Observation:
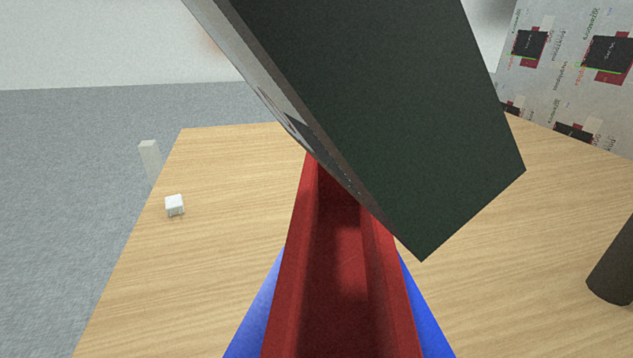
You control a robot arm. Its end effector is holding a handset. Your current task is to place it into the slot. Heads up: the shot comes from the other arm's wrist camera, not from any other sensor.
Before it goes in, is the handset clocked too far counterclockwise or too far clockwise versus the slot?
counterclockwise
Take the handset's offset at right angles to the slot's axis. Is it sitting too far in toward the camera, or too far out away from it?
Too far in toward the camera
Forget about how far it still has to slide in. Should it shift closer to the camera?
No
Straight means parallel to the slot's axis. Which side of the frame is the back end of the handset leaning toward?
Left
